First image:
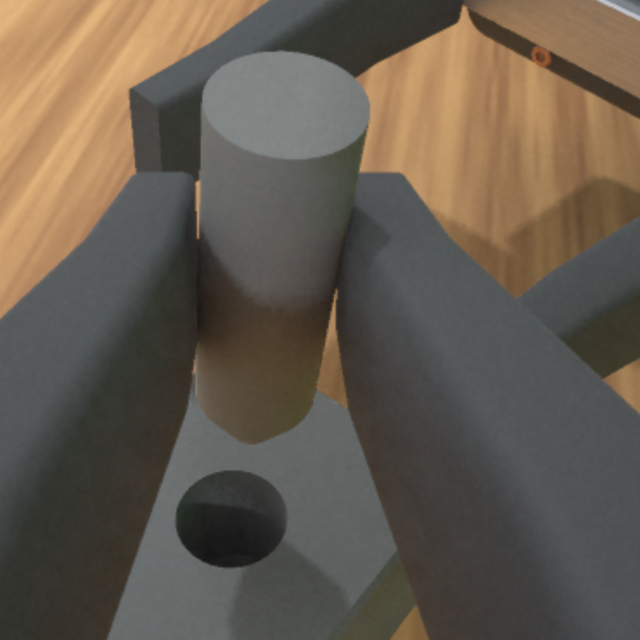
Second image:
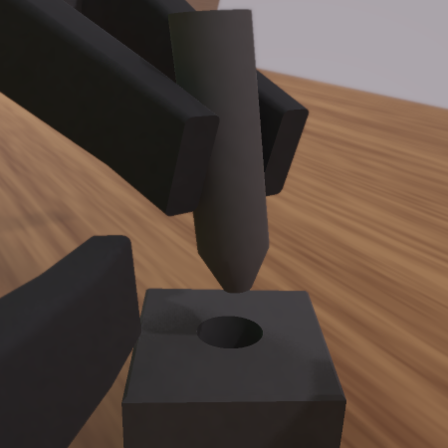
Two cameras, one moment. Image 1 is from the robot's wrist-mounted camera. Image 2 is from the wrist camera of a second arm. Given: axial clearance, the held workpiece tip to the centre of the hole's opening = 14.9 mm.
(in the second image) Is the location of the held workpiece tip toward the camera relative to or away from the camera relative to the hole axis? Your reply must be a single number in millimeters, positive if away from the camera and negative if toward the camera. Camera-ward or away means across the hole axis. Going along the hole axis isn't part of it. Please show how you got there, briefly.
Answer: The second image: lower end at [237, 287], hole at [229, 331]
The first image: lower end at [250, 424], hole at [231, 517]
Let g be the gap along the axis, d the offset away from the second image's camera, and s the offset to the right in the second image
s ≈ 1.4 mm
In the second image it looks 10.1 mm out along the axis: 0.87 g + 0.49 d = 10.1
In the first image it looks 12.4 mm out along the axis: 0.55 g - 0.58 d + 0.61 s = 12.4
Solving: g = 14.9 mm, d = -5.8 mm
Answer: -5.8

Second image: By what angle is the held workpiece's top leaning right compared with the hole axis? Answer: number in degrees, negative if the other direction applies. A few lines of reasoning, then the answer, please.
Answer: Lower end at [237, 287]
50 mm back along its center line: [214, 54]
If it were straight, that would be at [248, 55]
The difference has a component of 34.4 px left
At about 5.14 px/mm, that's 34.4 / 5.14 = 6.7 mm
Its top leans asin(6.7 / 50) = 8° that way, so its lower end points right
Answer: -8

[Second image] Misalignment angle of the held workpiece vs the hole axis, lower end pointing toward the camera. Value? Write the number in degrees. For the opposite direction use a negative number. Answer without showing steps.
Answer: 2

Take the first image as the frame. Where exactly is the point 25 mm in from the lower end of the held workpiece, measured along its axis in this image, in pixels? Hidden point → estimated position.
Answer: [263, 313]

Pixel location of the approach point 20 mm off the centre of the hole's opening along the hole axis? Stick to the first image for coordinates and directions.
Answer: [227, 431]

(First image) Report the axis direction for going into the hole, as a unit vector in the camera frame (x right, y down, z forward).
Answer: [0.01, 0.75, 0.66]

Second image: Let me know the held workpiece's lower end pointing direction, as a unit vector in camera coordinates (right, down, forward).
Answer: [0.06, 0.92, 0.39]

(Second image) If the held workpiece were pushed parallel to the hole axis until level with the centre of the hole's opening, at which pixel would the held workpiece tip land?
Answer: [235, 343]

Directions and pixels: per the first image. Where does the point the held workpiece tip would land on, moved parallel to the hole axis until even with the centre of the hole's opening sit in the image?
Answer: [252, 486]
